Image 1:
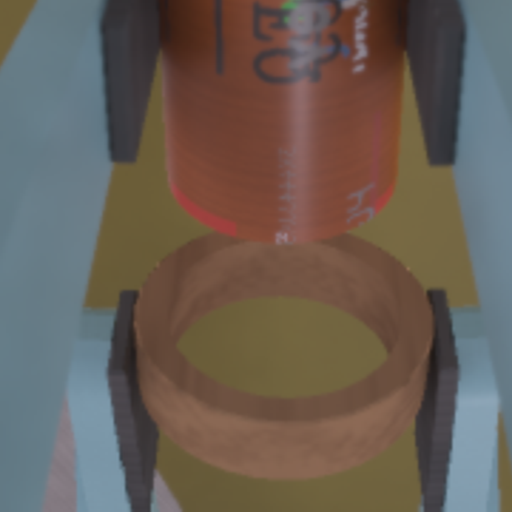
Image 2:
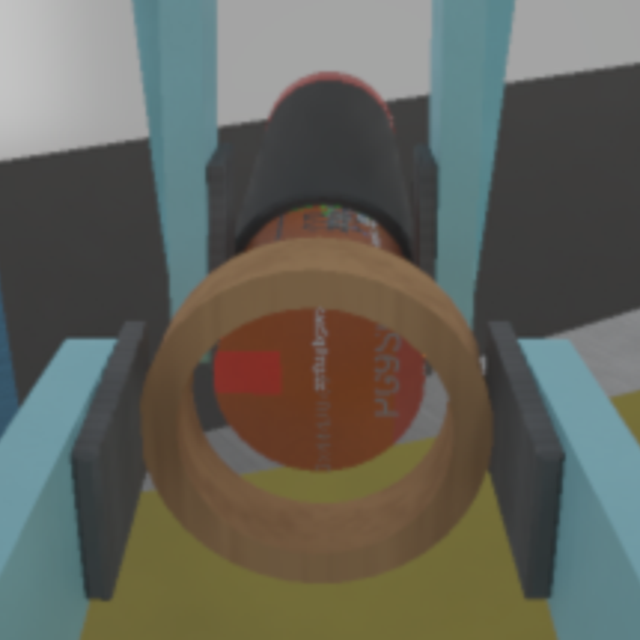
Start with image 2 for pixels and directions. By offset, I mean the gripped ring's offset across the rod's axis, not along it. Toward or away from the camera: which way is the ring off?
Toward the camera
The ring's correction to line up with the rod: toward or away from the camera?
Away
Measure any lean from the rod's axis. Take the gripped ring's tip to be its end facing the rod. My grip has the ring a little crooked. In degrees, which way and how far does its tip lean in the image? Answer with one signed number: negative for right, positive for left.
-2°
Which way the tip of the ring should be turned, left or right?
It should be turned to the left.
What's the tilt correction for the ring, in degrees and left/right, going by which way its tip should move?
2° left
